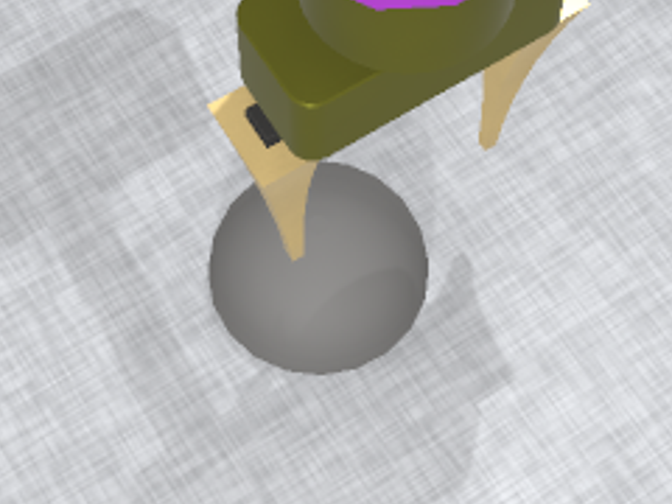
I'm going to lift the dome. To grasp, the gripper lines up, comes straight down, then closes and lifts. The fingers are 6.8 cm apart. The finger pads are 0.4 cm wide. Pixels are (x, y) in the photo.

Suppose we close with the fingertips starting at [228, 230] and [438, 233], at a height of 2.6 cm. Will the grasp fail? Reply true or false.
true
